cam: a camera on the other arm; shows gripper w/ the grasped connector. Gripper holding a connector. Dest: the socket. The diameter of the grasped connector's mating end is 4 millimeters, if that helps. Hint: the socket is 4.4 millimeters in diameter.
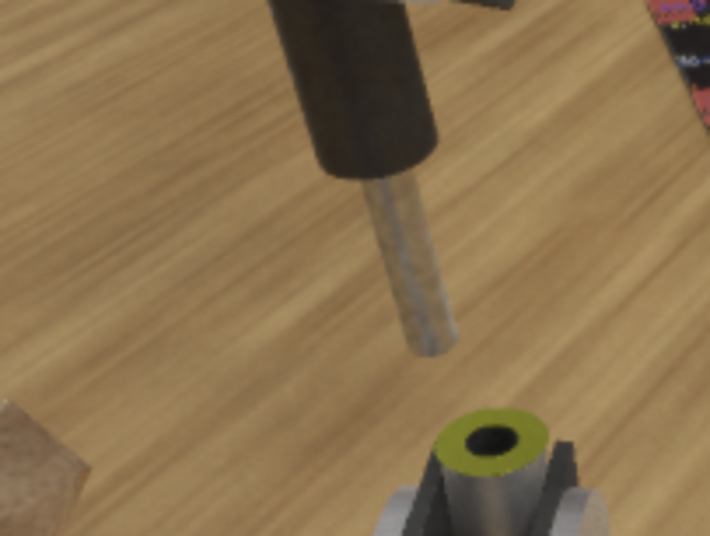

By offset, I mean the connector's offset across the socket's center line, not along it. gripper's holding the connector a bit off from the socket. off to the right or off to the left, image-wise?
to the left

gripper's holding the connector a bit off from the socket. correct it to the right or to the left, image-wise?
to the right

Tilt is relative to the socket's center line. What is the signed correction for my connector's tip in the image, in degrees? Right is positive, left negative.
-5°

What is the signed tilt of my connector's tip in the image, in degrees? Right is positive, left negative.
5°

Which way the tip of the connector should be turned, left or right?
It should be turned to the left.

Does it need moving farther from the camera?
No.

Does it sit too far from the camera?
Yes.

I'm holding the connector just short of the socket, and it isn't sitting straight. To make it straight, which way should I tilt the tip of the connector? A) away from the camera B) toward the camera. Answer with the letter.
B
